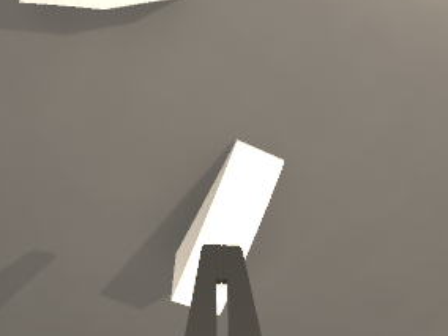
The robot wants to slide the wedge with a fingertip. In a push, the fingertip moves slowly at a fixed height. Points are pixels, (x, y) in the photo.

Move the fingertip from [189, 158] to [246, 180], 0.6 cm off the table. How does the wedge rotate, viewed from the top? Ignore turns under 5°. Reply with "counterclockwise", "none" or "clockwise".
clockwise

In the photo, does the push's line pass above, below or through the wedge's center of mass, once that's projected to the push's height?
Above it

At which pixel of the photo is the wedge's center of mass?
[218, 240]
